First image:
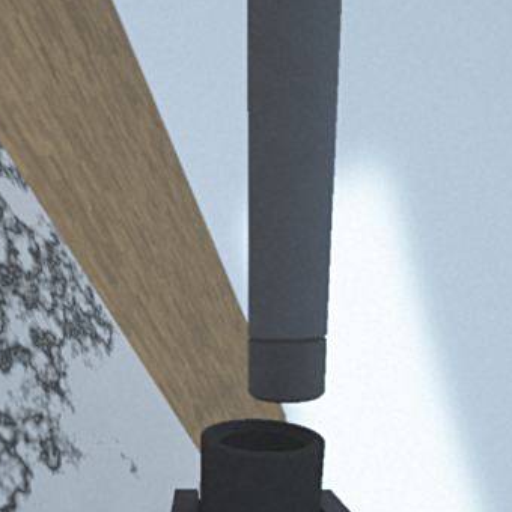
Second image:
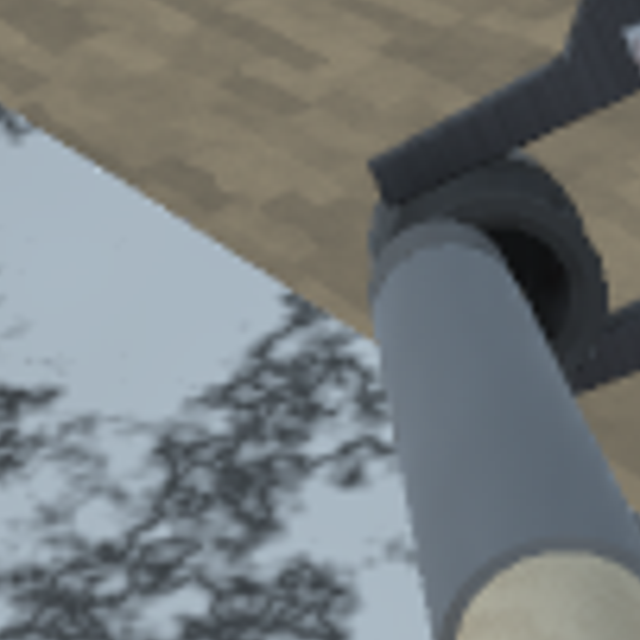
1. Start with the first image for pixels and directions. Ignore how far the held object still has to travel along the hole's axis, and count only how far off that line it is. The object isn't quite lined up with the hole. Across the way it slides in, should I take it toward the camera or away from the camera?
toward
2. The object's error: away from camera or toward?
Away from the camera.
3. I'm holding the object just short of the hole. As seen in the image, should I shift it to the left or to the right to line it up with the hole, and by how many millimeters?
To the left, 5.1 mm
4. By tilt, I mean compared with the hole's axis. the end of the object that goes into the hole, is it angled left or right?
right
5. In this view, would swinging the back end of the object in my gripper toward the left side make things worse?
Yes
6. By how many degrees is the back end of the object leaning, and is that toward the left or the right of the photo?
2°, toward the left.
